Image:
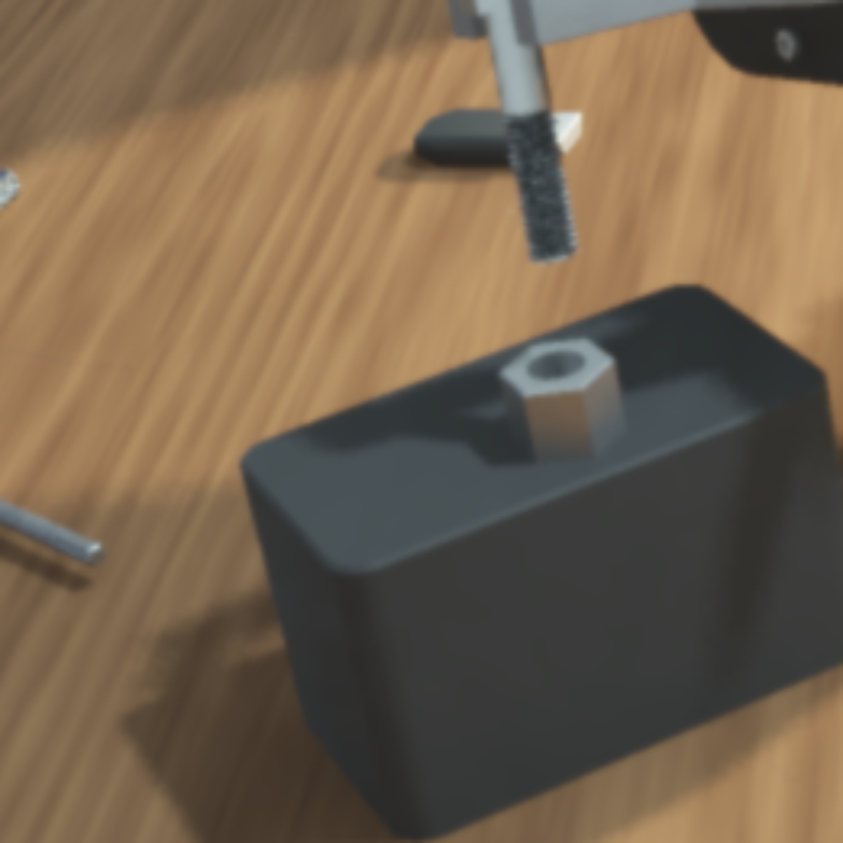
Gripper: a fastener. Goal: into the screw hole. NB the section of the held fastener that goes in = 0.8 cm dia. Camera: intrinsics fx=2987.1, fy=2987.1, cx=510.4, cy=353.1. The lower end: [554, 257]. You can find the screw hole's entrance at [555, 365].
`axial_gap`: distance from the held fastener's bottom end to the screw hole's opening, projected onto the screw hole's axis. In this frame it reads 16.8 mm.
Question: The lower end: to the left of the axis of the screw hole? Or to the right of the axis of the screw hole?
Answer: right
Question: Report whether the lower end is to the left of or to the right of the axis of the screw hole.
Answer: right
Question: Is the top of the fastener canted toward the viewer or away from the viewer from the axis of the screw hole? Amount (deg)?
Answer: away, 13°
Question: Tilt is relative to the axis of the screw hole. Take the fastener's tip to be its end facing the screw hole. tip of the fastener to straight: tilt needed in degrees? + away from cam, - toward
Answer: +13°
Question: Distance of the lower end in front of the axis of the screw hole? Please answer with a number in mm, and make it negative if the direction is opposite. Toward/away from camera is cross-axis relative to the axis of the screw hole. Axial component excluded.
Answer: -2.4
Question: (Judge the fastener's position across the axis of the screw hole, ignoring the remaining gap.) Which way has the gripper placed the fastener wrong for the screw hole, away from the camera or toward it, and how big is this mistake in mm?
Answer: Away from the camera, 2.4 mm.
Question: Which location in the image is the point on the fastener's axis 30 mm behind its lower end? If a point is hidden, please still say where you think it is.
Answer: [518, 61]
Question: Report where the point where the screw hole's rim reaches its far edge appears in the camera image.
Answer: [553, 351]
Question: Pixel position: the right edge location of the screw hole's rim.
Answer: [585, 359]
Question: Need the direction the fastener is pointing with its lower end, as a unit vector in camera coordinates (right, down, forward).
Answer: [0.18, 0.95, 0.24]
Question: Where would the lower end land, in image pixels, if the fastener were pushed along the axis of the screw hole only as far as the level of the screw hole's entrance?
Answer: [573, 354]
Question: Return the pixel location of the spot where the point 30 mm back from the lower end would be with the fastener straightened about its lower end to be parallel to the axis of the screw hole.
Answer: [519, 74]
